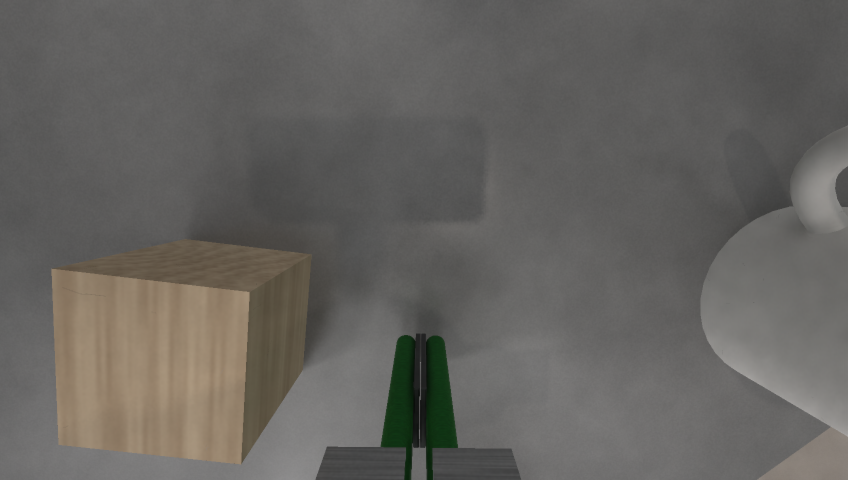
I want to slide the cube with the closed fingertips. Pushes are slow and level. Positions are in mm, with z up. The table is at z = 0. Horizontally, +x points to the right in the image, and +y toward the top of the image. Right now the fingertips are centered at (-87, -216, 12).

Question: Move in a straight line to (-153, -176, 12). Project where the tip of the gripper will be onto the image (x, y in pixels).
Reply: (246, 257)

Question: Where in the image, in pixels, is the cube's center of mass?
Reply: (208, 332)

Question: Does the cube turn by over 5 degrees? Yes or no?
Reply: Yes
